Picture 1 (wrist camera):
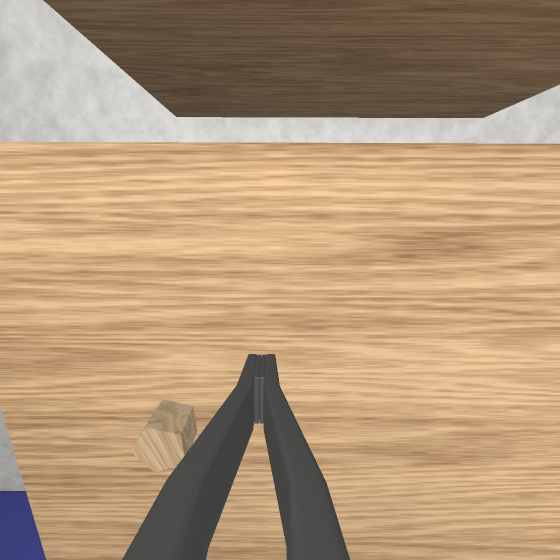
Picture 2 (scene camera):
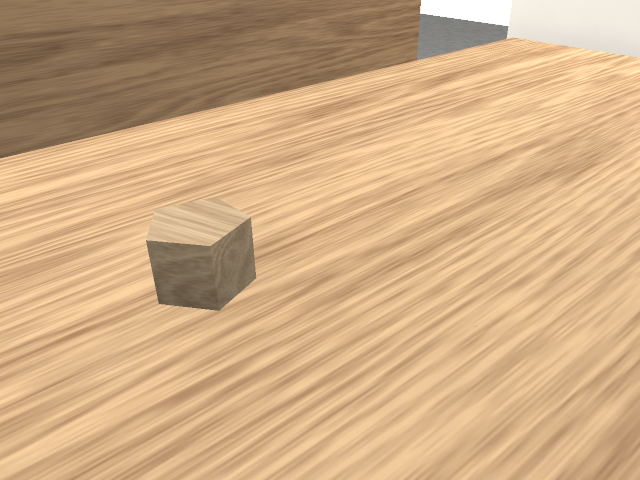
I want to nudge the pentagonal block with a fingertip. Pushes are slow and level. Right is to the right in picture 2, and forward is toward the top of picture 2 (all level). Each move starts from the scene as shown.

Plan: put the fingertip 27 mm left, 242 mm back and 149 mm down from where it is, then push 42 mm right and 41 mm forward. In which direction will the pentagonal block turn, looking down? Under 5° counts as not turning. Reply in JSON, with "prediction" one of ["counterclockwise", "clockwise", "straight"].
{"prediction": "straight"}

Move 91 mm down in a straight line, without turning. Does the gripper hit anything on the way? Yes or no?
No

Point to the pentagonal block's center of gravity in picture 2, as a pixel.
(200, 252)

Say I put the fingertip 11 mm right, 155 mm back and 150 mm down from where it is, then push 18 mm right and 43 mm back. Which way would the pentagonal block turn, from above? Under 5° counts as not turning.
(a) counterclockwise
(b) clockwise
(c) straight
b

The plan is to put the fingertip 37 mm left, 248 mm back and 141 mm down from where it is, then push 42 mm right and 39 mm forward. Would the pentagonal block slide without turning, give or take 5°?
Yes.

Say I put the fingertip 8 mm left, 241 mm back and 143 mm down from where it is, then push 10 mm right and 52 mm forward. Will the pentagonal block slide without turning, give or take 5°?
No

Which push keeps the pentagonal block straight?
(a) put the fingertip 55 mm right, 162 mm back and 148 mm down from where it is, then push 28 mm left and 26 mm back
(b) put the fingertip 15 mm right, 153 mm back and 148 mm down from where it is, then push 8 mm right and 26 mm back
(a)

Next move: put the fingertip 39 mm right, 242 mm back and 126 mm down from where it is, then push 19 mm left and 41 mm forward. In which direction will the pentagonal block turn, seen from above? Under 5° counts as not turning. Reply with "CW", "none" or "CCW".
none

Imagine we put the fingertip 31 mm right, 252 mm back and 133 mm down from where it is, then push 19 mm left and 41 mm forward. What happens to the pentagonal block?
It slides, and turns clockwise by about 20° (seen from above).

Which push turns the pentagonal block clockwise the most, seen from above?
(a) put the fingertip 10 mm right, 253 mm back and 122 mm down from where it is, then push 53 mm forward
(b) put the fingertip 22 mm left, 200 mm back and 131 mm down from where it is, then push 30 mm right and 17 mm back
(a)
